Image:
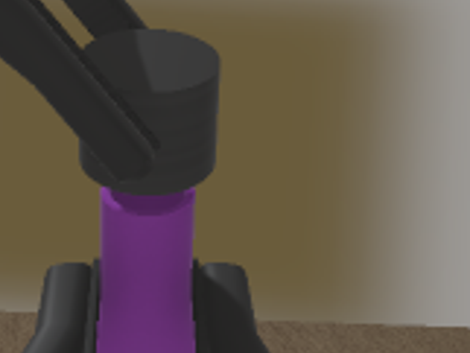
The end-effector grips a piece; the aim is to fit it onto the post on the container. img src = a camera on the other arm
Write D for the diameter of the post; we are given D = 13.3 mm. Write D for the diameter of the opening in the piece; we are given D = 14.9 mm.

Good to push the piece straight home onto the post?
Yes. It's lined up and straight, so guide it straight on.
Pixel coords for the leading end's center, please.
[147, 158]
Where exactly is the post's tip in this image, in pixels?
[148, 189]
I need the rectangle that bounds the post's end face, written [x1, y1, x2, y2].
[101, 164, 195, 217]
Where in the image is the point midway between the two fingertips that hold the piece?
[150, 117]
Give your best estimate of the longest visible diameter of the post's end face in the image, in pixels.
94
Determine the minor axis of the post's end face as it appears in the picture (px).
53
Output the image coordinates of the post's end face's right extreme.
[195, 190]
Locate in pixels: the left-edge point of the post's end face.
[101, 188]
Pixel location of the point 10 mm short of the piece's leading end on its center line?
[148, 94]
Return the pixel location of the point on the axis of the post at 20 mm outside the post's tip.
[151, 62]
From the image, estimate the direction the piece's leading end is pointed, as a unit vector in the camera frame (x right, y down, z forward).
[-0.02, 0.93, 0.36]
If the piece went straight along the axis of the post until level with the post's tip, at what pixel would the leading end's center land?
[146, 189]
